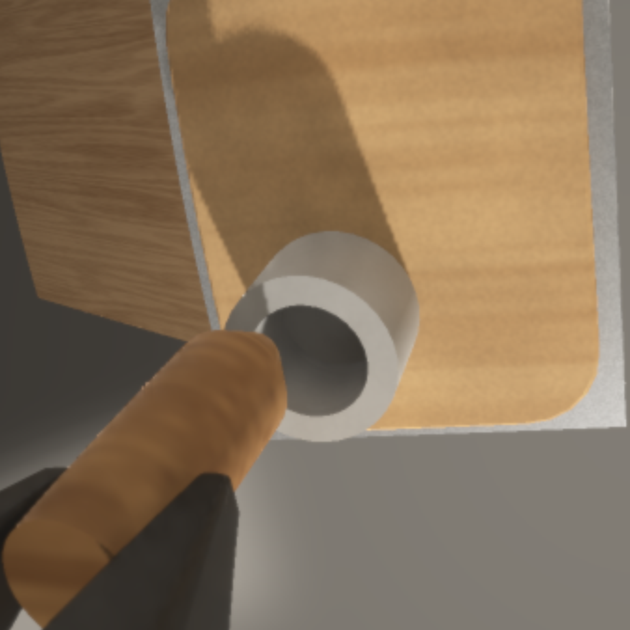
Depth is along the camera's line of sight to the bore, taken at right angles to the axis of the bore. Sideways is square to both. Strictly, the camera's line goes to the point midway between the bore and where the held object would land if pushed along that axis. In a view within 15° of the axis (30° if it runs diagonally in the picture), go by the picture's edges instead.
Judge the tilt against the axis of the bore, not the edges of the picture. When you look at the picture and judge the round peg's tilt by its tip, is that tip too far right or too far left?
The tip is too far right.
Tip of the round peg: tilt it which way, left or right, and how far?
3° to the left
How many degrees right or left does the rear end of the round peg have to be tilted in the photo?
3° right.
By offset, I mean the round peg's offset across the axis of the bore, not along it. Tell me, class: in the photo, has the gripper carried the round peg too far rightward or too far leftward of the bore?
It has carried it too far leftward.
